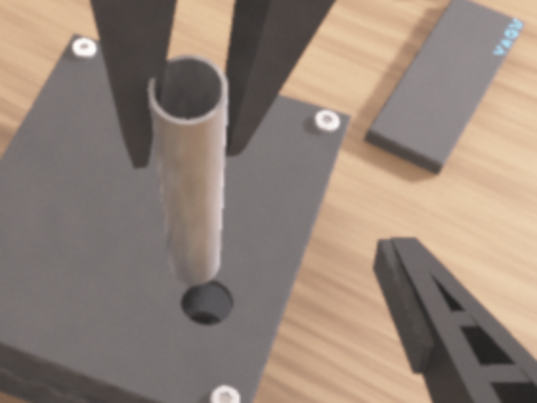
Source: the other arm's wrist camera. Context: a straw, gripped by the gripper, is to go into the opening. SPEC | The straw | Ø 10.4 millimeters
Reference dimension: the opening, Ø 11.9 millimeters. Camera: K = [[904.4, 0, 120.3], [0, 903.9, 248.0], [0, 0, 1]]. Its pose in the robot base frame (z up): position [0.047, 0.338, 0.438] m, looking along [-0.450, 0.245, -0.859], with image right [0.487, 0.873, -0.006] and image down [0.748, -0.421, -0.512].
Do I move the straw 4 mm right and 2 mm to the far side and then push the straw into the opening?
Not yet. Tilt the straw's tail end 3° right and 12° to the far side, pivoting on its tip. Then make that move, and slide it straight in.

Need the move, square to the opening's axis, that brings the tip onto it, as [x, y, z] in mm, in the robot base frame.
[1.1, 4.1, 0.0]

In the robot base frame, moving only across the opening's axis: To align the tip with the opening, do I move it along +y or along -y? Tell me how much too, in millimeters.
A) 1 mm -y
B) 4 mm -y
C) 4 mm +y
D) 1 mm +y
C

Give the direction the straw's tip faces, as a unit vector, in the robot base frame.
[-0.14, 0.17, -0.98]

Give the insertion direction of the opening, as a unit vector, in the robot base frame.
[0.00, 0.00, -1.00]

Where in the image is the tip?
[194, 261]

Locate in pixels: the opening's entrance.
[206, 301]

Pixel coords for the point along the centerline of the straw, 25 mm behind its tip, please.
[192, 218]

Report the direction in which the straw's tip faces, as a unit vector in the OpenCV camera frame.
[0.09, 0.33, 0.94]

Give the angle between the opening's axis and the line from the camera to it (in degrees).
28

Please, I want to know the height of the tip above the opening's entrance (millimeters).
20

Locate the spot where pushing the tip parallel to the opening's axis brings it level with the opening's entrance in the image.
[188, 305]

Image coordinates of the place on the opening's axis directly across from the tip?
[214, 257]

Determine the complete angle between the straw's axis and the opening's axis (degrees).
13
